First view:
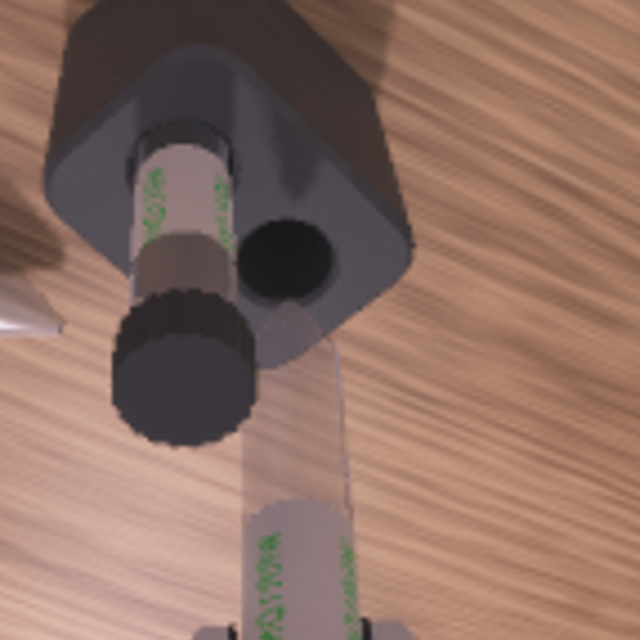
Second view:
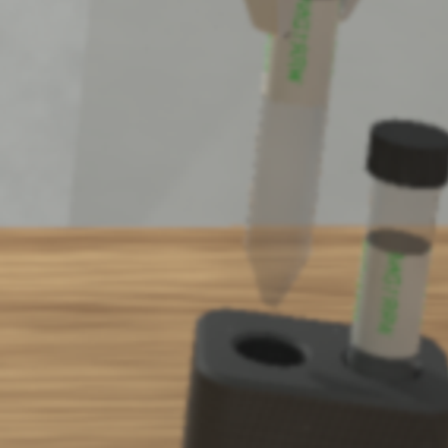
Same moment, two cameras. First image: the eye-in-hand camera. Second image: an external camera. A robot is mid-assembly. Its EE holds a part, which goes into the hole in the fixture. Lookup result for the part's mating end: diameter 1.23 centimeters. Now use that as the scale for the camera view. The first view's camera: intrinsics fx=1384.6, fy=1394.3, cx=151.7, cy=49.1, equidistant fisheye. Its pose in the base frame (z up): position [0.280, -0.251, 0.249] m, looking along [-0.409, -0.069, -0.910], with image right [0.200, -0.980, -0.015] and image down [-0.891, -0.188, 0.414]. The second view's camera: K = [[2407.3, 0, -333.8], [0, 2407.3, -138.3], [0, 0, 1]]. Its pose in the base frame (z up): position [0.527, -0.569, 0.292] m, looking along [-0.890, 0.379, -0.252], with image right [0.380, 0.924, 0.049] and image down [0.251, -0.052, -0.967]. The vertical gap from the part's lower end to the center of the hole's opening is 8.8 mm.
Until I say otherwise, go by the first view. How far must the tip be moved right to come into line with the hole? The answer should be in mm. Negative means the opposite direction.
+0.2
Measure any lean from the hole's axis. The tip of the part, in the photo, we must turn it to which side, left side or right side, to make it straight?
left
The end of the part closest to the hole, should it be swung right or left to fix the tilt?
It should be swung left.
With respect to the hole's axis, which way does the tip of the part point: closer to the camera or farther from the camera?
closer
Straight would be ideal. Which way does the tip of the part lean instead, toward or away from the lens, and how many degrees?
Toward the lens, 2°
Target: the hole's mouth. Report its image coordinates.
[285, 264]
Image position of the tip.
[289, 309]
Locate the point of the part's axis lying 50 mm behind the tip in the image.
[300, 592]
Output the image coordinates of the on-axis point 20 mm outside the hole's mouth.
[295, 351]
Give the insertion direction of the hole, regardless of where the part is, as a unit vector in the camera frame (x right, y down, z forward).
[0.02, -0.41, 0.91]
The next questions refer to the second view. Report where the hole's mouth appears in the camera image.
[271, 348]
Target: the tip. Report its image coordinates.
[270, 304]
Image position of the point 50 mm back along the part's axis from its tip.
[300, 55]
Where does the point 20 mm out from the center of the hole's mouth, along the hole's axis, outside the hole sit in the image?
[283, 253]
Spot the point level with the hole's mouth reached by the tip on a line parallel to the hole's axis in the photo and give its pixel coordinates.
[265, 345]
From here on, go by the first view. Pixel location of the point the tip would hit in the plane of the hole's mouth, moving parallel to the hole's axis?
[285, 273]
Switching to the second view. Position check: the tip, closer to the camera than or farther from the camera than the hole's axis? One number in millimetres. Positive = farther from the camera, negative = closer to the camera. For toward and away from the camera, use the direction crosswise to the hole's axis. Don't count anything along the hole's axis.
+0.9
